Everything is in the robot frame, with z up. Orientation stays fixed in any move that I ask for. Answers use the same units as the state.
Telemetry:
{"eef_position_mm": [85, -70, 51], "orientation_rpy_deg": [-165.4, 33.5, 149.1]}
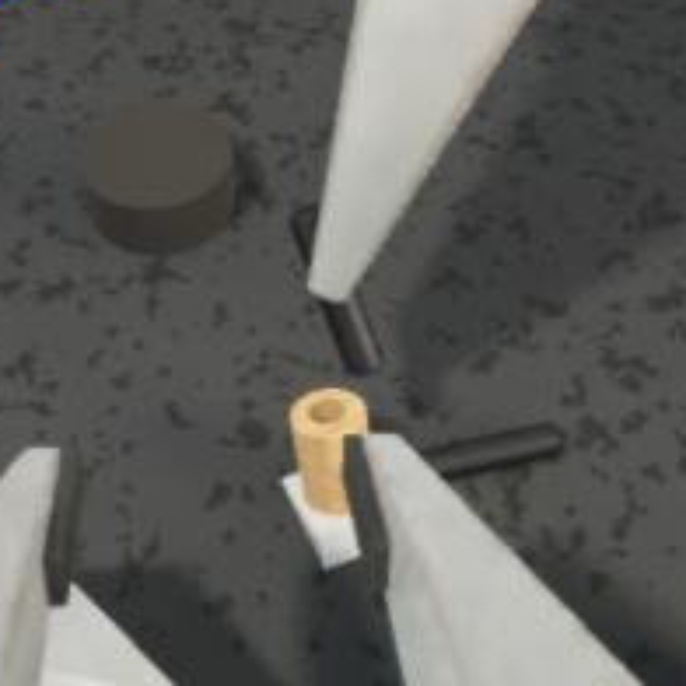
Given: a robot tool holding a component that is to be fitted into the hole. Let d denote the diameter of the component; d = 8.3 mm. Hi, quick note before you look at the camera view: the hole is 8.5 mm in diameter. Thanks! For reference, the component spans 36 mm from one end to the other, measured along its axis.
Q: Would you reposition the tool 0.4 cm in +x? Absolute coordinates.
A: [89, -70, 51]
